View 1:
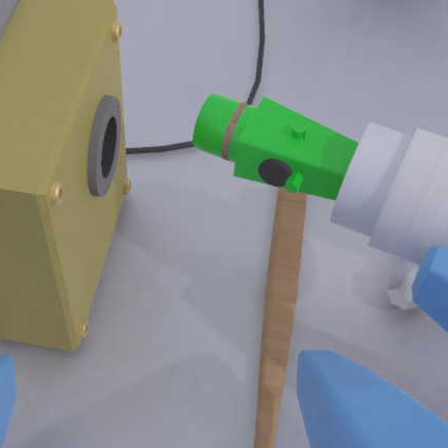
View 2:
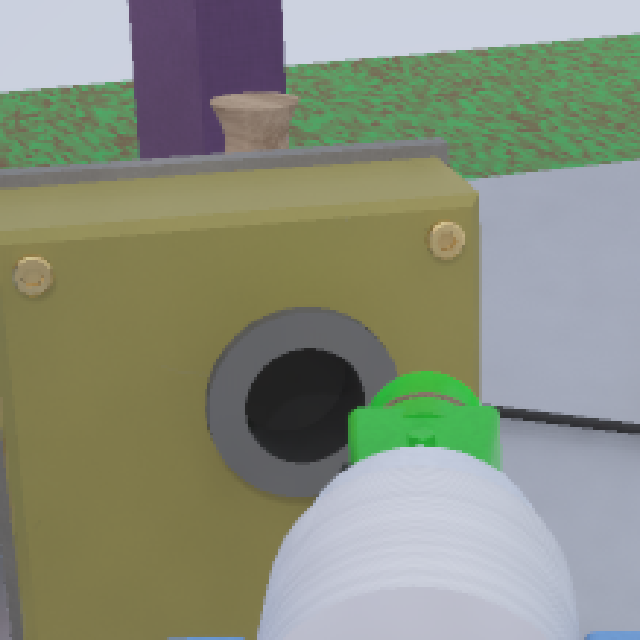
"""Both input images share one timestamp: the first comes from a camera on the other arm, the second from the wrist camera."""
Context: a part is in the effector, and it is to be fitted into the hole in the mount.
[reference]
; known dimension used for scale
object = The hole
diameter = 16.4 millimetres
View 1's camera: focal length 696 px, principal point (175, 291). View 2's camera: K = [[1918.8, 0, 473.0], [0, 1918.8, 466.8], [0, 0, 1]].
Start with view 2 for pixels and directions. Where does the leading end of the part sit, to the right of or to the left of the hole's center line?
right
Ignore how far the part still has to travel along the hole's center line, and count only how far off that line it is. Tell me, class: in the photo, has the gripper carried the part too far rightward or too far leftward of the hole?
It has carried it too far rightward.
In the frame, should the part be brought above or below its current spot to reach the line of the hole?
Below
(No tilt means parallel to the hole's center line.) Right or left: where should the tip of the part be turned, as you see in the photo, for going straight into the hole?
left
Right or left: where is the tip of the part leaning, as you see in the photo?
right
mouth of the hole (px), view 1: (109, 147)
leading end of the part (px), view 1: (204, 120)
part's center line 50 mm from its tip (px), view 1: (386, 186)
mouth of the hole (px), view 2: (306, 406)
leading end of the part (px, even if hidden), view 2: (426, 427)
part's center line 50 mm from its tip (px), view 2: (420, 601)
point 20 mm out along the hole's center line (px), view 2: (337, 459)
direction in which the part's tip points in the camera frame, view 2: [-0.01, -0.37, 0.93]
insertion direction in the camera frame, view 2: [-0.28, -0.36, 0.89]
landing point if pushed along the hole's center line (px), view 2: (381, 367)
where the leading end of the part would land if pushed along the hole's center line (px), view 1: (117, 107)
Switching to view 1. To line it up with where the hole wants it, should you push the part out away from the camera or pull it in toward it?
Pull in
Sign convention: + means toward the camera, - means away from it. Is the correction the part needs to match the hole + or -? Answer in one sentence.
The correction is +.
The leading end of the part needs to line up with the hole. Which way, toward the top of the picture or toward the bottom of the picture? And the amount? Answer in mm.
down, 11 mm
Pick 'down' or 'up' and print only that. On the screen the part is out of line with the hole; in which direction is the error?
up
